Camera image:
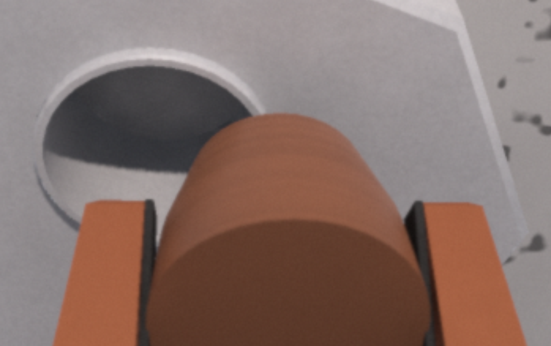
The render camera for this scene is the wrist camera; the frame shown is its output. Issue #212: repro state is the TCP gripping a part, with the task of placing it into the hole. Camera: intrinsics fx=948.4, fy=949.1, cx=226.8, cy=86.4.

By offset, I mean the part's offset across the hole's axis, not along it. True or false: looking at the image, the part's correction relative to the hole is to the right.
False
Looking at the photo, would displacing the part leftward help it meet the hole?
Yes
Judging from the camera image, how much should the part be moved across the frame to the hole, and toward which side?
16 mm toward the left
